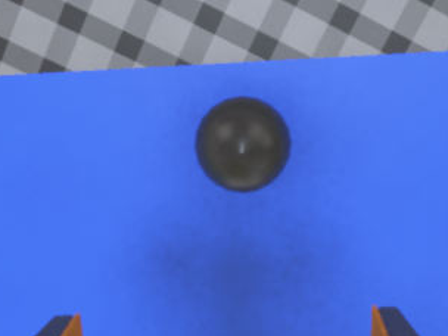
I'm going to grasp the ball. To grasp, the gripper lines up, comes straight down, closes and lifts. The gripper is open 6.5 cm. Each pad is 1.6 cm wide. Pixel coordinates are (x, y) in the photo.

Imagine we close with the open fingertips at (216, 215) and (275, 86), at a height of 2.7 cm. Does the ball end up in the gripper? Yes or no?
Yes
